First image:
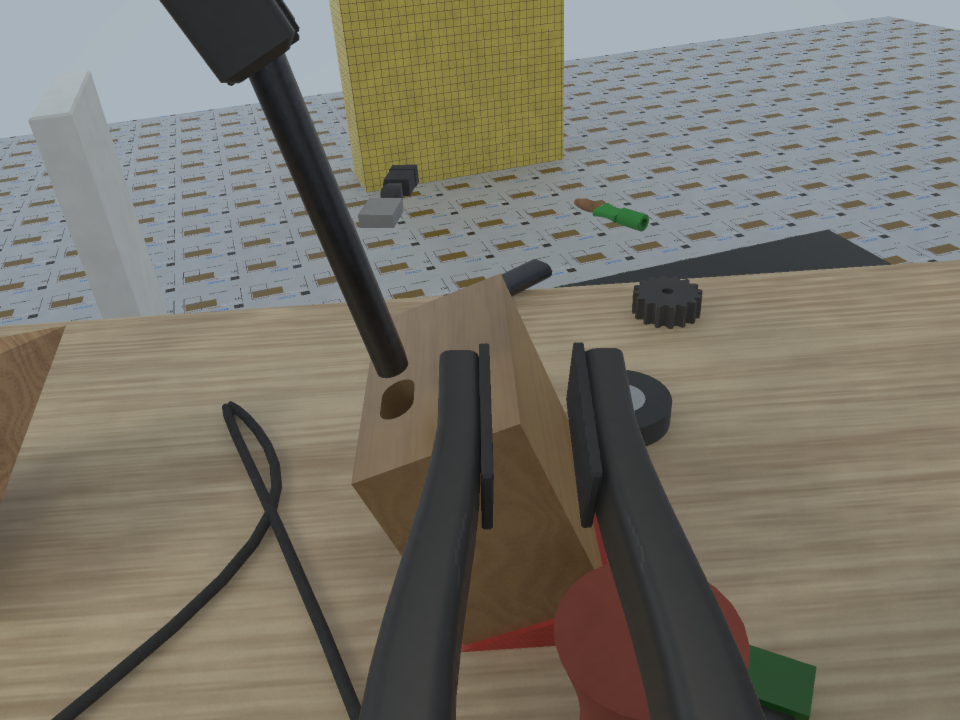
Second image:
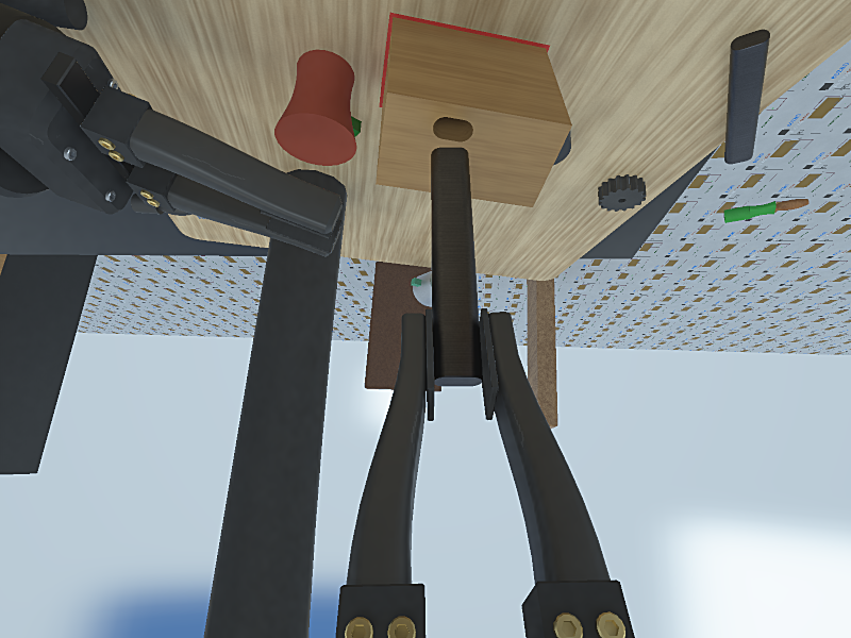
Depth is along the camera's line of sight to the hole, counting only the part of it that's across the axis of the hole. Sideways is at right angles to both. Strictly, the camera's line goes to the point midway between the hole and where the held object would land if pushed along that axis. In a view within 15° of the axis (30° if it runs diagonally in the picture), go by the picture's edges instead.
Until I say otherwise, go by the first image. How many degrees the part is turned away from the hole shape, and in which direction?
11.4° counterclockwise
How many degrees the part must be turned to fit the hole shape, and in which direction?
11.4° clockwise
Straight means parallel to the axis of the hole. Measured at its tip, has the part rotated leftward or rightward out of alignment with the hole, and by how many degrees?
Leftward, 6.9°
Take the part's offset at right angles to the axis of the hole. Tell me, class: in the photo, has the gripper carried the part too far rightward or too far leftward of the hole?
It has carried it too far rightward.
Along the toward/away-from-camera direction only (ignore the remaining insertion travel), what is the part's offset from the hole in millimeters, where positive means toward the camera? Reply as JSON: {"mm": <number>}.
{"mm": 2.3}
